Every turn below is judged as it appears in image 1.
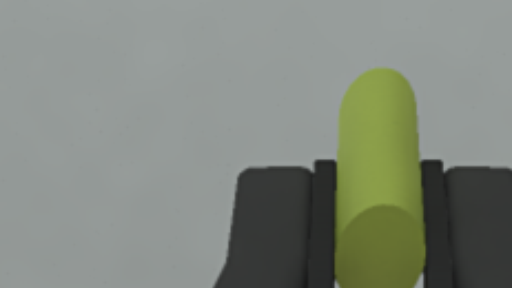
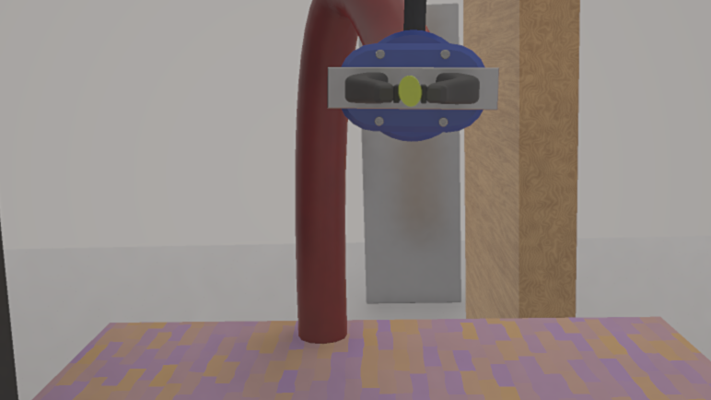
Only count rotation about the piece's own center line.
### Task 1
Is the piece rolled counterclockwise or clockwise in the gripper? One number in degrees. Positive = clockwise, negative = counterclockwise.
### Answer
10
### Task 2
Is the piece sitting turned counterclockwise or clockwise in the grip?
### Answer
clockwise
